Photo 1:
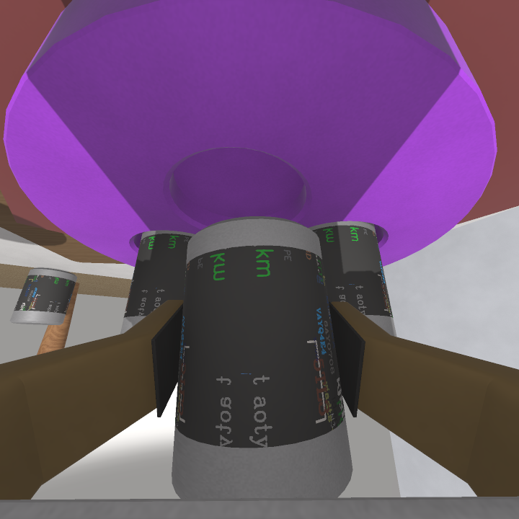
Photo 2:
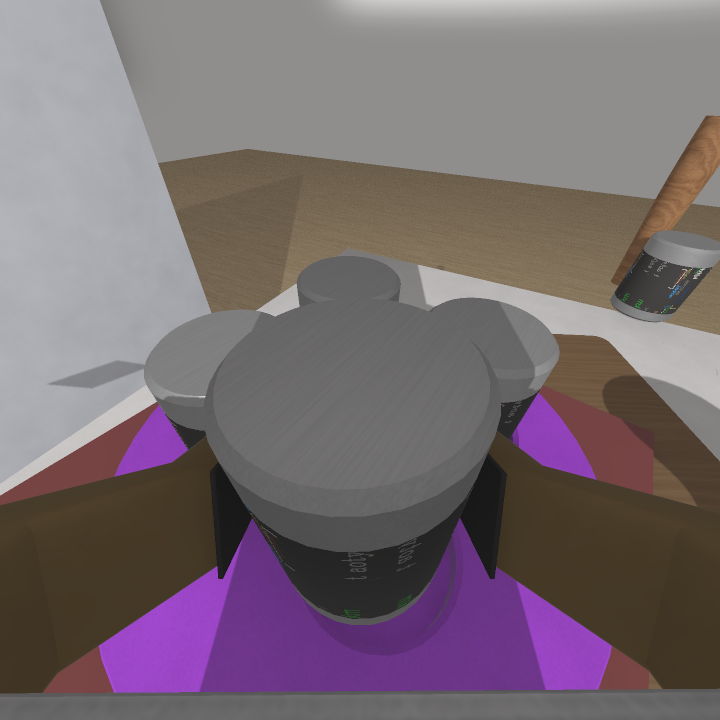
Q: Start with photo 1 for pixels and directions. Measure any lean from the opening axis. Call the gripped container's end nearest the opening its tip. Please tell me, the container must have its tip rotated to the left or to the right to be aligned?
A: To the right.
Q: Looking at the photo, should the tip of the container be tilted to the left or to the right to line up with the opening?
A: To the right.
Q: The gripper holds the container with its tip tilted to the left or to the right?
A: The tip is tilted to the left.
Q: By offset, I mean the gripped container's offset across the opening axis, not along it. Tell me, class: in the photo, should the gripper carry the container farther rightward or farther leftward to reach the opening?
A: It should carry it farther leftward.
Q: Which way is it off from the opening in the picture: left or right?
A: Right
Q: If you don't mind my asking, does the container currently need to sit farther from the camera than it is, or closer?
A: farther
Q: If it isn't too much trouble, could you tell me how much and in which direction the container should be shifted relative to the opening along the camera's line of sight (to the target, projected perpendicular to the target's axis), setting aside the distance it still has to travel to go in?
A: 2 mm away from the camera
